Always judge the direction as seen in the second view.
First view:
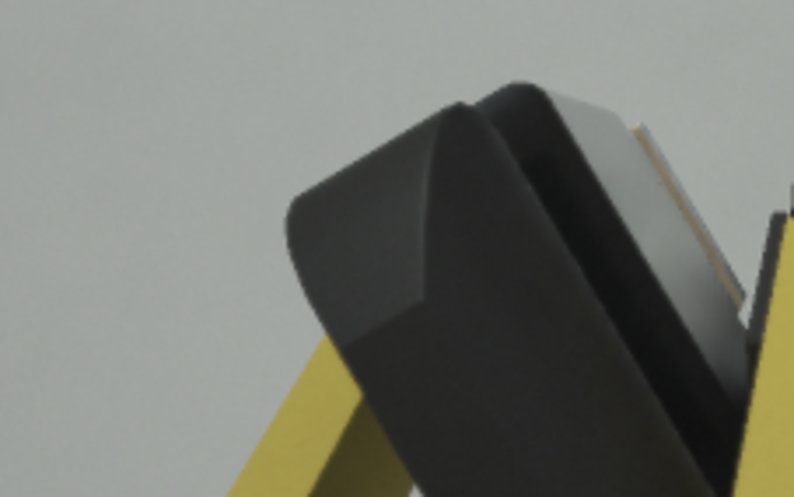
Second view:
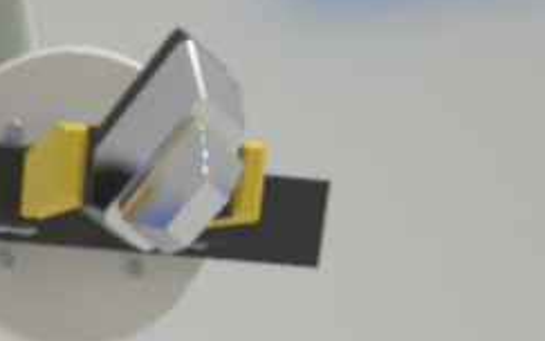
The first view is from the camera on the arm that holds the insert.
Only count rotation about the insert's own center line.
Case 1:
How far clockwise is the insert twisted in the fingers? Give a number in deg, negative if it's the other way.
31.0
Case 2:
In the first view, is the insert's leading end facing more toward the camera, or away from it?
Away
